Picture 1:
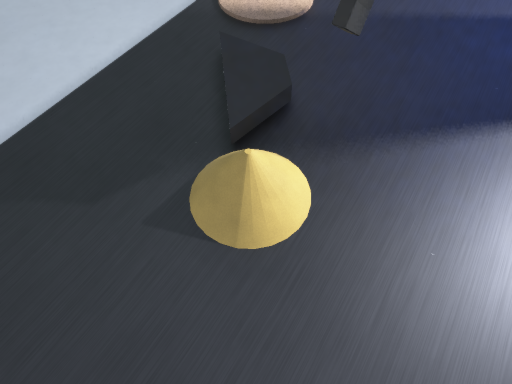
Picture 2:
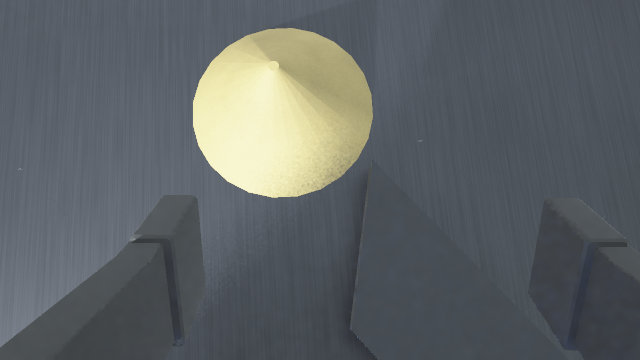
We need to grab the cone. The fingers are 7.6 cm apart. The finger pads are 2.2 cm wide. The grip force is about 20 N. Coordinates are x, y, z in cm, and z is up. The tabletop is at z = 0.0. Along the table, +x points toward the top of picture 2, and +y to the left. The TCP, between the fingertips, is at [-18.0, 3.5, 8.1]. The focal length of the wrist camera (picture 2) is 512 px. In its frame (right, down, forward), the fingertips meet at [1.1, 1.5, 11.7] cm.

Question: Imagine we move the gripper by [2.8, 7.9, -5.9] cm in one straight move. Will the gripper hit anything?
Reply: No

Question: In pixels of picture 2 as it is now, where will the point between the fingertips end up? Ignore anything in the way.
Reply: [131, 186]

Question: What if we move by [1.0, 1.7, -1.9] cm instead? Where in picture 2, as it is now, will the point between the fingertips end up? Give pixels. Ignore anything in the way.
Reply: [296, 217]

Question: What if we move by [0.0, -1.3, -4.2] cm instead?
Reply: [399, 261]

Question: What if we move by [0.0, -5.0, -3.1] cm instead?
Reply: [531, 258]

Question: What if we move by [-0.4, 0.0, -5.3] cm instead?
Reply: [354, 275]

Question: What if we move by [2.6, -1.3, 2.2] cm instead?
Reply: [440, 104]

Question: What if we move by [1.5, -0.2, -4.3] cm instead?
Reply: [361, 212]

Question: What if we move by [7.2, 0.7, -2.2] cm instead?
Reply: [334, 17]
